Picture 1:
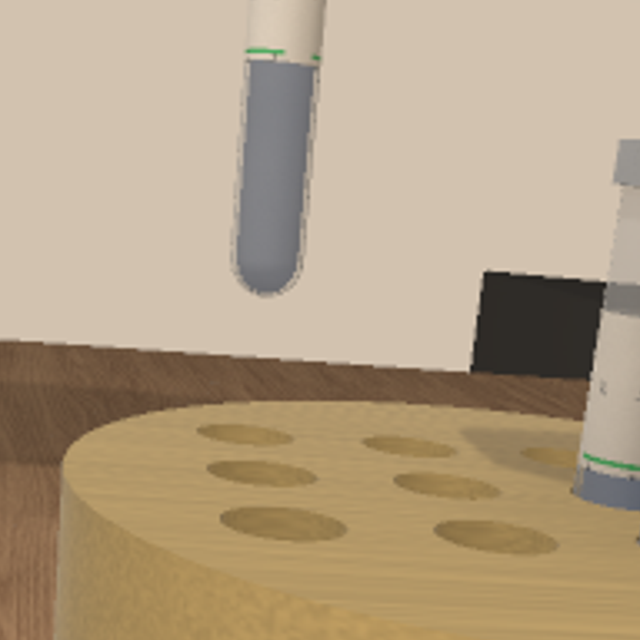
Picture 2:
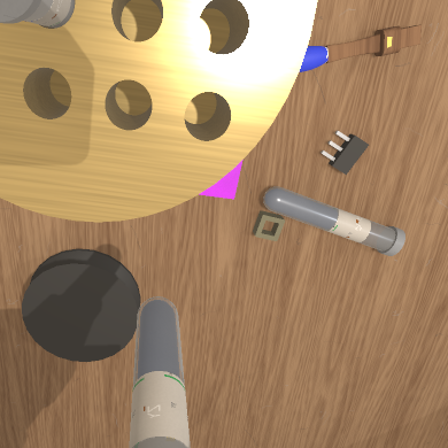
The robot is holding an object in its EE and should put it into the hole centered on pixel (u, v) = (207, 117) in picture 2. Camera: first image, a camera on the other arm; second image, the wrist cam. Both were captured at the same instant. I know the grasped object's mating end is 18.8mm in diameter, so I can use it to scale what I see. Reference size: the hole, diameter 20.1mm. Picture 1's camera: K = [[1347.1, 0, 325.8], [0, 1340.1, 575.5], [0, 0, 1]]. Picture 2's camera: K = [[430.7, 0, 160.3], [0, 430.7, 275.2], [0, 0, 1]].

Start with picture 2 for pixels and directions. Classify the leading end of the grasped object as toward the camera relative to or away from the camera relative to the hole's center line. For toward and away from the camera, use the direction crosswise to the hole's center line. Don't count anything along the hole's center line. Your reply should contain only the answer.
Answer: away
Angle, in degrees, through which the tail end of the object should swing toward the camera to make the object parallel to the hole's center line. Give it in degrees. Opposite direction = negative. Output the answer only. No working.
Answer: 1
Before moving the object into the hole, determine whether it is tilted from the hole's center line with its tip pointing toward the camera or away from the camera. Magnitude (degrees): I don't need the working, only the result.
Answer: toward, 1°
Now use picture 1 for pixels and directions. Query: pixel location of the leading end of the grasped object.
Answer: [264, 296]
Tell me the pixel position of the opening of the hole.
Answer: [245, 434]
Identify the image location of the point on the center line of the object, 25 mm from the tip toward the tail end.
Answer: [272, 196]
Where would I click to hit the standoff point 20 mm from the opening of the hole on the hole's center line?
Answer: [254, 335]
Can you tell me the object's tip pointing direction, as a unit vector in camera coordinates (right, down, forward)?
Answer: [-0.09, 0.96, 0.27]
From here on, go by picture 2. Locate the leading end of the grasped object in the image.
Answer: [157, 306]
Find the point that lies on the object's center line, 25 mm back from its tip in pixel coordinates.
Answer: [158, 338]
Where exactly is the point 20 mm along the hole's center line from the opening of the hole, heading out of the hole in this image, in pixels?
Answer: [213, 123]
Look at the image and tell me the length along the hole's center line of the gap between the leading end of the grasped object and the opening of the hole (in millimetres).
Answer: 20.0 mm
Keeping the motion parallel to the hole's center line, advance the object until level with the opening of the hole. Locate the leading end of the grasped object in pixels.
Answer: [157, 286]
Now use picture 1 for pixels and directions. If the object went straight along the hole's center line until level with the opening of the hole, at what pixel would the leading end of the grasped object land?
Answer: [257, 372]
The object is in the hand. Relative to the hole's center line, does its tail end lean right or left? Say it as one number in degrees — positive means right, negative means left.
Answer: -1
